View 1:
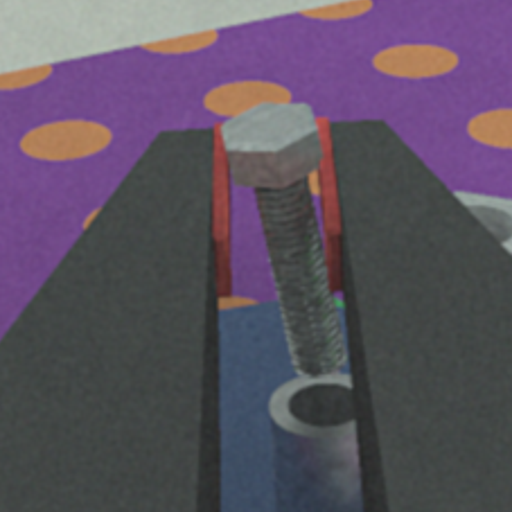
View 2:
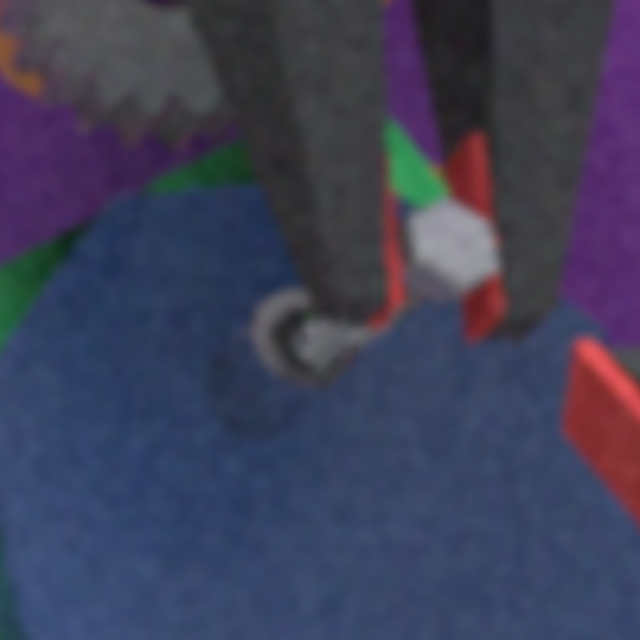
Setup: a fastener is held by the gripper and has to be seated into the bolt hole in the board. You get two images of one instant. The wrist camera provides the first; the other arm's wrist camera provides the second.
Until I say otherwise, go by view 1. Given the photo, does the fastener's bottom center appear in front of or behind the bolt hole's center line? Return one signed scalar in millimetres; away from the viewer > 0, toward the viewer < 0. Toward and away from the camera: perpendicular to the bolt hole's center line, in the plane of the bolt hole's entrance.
1.6
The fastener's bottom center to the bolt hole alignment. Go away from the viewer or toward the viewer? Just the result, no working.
toward
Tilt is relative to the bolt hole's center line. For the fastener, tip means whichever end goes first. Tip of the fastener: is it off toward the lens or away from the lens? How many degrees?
Away from the lens, 2°
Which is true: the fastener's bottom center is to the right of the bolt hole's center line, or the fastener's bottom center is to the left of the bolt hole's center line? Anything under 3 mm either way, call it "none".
none
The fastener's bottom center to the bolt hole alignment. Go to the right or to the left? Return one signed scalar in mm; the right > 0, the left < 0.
0.3
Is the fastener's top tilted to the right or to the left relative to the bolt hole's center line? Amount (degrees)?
8° left
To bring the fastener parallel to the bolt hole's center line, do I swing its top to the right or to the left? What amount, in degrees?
8° right
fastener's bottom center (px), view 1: x=320, y=363
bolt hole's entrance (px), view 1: x=325, y=404
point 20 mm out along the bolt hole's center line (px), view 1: x=314, y=149
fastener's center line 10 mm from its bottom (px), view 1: x=294, y=243
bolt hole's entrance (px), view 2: x=304, y=338
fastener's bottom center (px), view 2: x=319, y=345
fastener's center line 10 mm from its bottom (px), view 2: x=386, y=294
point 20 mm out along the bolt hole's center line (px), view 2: x=403, y=234
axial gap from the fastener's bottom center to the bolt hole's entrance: 2.4 mm
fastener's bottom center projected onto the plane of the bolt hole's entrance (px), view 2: x=308, y=357
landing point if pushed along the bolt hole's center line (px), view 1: x=321, y=392
